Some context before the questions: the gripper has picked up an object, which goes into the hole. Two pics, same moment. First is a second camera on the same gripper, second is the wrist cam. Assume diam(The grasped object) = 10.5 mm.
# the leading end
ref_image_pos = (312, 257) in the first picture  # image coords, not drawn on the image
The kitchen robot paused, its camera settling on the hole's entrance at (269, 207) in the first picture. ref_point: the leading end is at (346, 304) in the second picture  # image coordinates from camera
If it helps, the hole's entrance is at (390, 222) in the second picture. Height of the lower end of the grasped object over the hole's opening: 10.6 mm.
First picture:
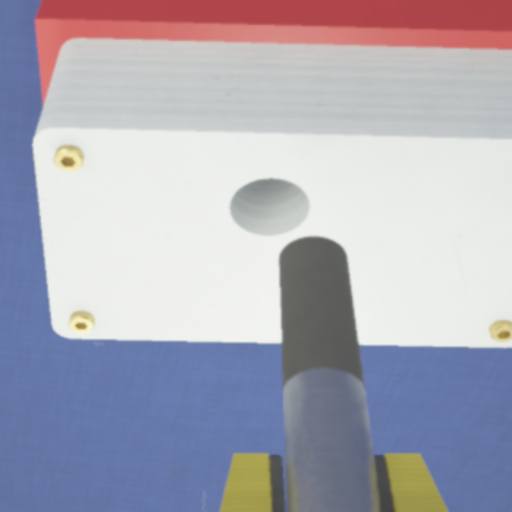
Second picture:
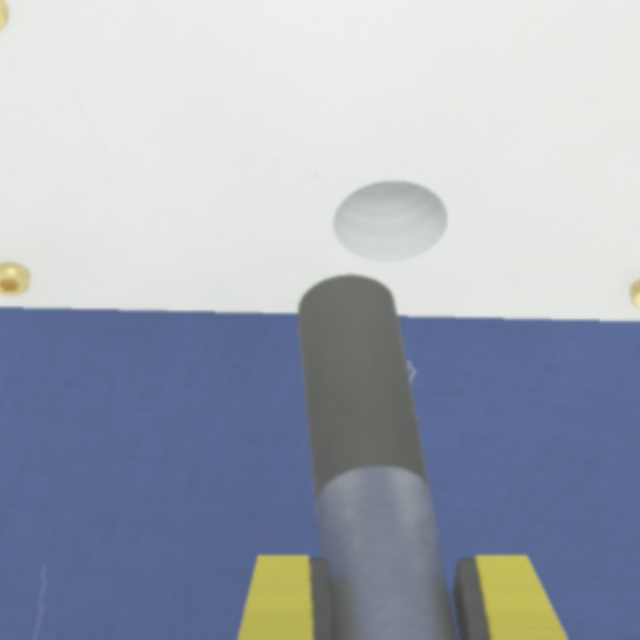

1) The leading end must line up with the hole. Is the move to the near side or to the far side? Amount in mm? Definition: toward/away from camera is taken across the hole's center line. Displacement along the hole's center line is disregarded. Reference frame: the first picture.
Far side, 0.1 mm
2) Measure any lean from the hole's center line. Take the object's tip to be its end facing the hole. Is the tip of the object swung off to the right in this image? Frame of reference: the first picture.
Yes.
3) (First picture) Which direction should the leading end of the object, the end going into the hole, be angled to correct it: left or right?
left
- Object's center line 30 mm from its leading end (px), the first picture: (330, 468)
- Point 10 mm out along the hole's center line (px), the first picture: (273, 258)
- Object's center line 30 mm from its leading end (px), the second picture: (388, 608)
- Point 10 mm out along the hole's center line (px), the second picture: (401, 295)
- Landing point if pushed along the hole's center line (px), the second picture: (338, 226)
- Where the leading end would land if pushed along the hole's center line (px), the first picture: (306, 204)
